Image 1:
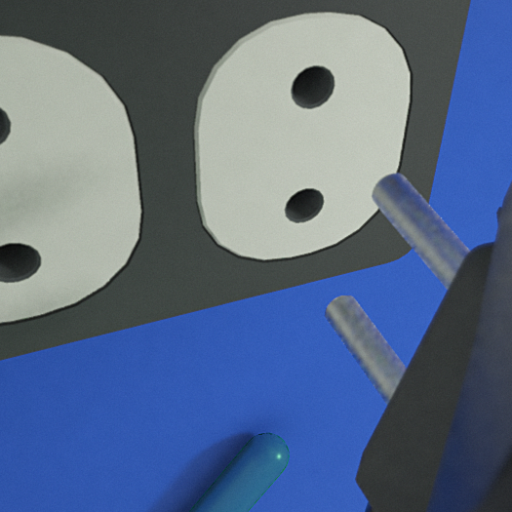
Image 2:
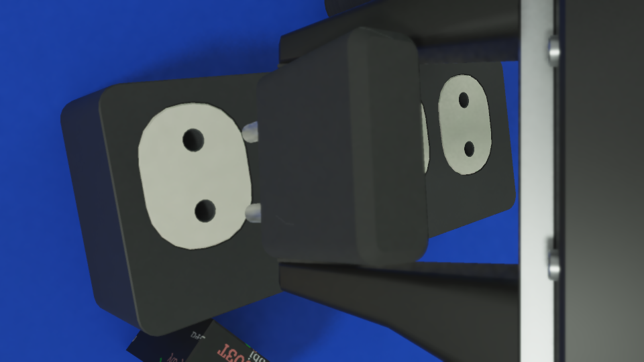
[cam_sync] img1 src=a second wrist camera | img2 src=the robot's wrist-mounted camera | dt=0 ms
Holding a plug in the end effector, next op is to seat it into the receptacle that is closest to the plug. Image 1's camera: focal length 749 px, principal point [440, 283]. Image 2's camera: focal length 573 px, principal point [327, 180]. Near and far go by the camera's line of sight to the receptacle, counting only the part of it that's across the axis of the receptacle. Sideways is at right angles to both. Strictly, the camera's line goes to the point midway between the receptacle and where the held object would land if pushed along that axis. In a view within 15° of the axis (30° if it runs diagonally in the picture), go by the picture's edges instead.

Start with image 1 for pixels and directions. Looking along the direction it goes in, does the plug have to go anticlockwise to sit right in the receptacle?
Yes

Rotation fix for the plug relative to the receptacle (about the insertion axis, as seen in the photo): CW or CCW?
CCW

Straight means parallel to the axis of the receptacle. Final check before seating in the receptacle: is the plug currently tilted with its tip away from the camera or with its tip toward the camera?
It is tilted with its tip 7.3° toward the camera.

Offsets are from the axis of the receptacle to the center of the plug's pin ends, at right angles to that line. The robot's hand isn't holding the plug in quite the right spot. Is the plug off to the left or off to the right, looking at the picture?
It's off to the left.

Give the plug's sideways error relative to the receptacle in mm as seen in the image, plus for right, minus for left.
-2.3 mm

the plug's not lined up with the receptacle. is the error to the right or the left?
to the left

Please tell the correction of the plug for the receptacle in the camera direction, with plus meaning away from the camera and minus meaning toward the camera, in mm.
+1.6 mm

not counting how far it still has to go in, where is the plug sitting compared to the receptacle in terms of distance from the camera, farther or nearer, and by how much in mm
nearer, 1.6 mm
